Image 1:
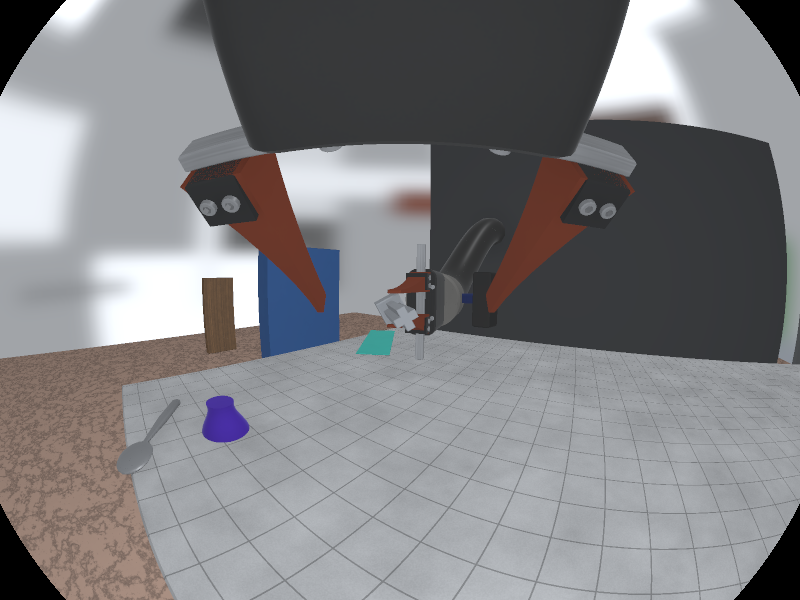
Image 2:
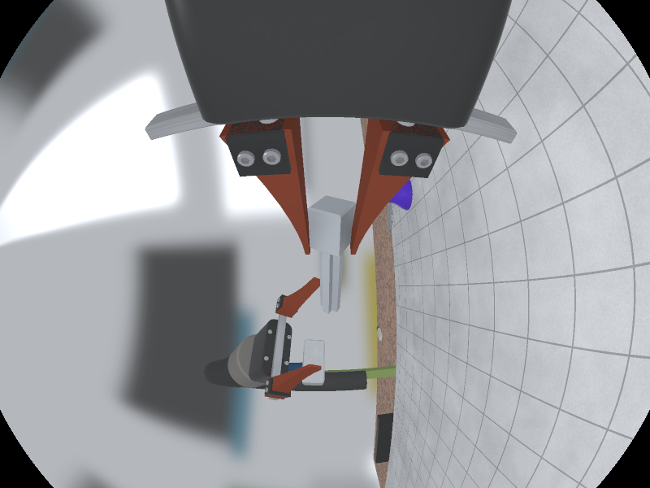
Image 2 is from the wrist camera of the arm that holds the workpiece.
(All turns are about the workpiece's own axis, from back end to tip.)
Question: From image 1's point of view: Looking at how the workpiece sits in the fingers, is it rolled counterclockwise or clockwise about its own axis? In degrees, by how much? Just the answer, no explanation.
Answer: counterclockwise, 29.3°
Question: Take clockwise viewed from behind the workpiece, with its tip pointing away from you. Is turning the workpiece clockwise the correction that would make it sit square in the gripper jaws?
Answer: no
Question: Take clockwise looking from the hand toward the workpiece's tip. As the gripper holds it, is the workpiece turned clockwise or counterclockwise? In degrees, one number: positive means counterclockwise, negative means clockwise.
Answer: -29.3
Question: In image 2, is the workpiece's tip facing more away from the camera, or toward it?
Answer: away
